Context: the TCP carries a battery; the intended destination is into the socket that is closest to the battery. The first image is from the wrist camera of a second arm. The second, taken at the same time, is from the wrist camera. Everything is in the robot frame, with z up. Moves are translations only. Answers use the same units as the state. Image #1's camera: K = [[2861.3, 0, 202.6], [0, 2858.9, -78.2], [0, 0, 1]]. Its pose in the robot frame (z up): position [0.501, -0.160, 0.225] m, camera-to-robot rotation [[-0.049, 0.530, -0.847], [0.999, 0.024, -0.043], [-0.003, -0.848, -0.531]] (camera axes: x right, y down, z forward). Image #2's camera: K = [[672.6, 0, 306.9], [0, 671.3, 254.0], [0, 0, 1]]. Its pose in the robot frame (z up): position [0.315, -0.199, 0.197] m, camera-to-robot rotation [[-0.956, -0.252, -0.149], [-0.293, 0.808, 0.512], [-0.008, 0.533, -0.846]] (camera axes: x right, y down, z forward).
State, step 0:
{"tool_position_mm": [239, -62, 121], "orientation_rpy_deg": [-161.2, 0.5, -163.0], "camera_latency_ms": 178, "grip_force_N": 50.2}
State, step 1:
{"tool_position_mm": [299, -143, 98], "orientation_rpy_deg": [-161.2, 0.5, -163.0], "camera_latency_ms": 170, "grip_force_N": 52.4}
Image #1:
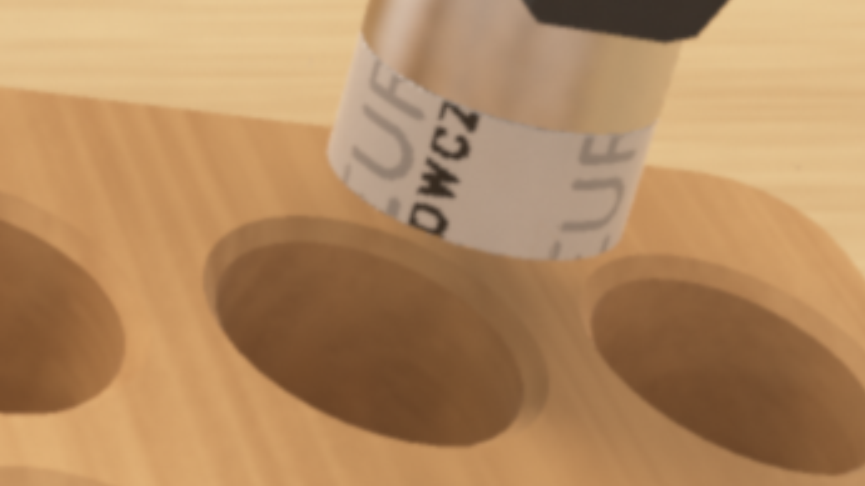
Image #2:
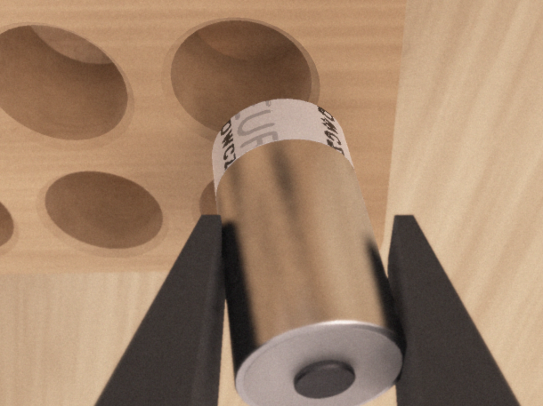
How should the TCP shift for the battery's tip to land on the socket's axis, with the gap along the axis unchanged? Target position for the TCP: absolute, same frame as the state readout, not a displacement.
[308, -148, 101]

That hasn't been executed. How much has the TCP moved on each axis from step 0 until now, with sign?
[60, -81, -23]

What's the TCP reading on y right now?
-143 mm
